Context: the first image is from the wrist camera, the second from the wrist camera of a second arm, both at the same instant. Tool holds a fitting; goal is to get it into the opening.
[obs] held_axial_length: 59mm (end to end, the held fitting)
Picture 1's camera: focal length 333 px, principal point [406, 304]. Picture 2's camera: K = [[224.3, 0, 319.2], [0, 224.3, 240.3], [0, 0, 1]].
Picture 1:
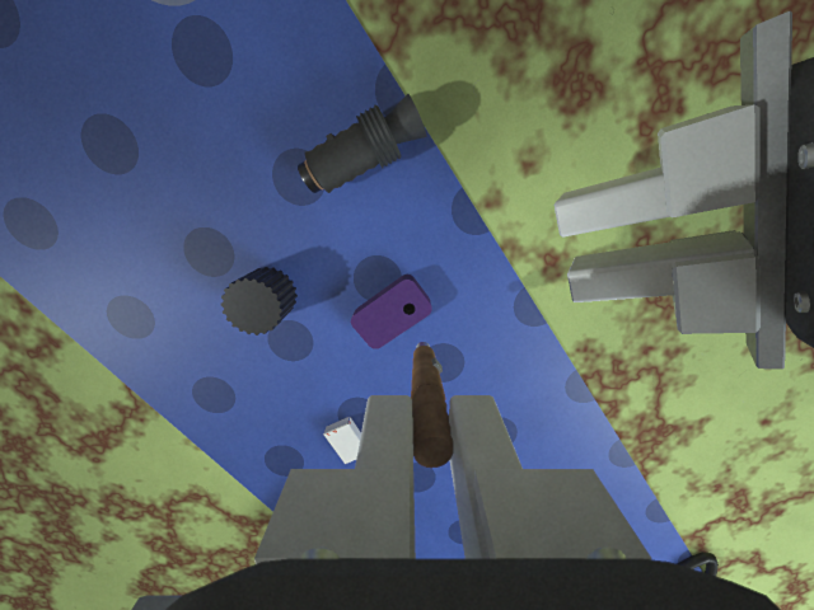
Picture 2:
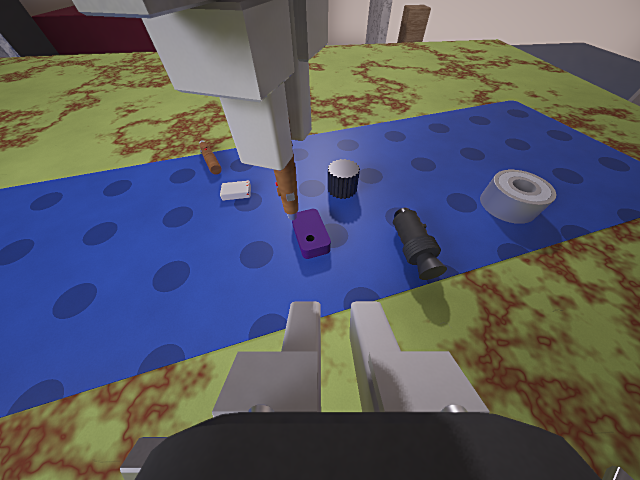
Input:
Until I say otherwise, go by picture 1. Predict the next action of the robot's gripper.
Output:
Move the fitting 5.1 mm left and 8.3 mm towards the camera. Then guide it straight in.
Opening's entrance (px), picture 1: [409, 309]
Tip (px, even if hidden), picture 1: [423, 347]
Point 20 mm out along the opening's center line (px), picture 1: [409, 325]
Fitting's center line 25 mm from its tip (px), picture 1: [426, 379]
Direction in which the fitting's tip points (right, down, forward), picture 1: [0.00, -0.33, 0.94]
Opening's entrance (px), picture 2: [310, 238]
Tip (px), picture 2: [292, 217]
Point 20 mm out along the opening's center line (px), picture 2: [308, 218]
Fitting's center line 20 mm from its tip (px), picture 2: [288, 191]
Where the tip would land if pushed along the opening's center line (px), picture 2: [296, 241]
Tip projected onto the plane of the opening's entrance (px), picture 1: [420, 324]
